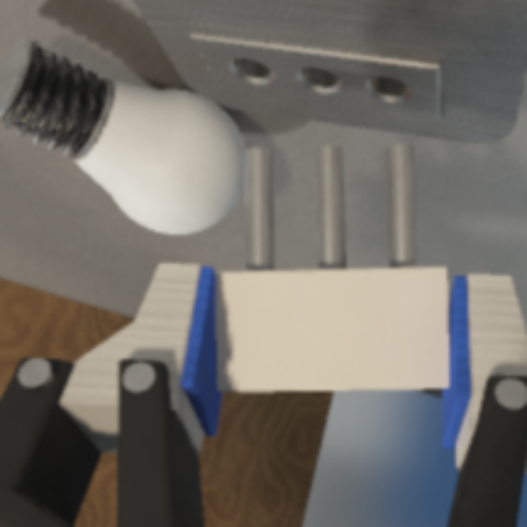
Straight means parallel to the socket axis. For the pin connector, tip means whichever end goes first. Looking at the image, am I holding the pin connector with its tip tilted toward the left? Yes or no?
Yes
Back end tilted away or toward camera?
away
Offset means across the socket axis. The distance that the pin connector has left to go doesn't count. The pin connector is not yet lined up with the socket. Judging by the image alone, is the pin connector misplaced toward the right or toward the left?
Toward the right
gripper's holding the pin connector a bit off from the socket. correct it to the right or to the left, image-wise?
to the left
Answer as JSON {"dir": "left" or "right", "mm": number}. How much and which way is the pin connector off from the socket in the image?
{"dir": "right", "mm": 4.6}
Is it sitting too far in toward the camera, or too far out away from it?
Too far out away from it
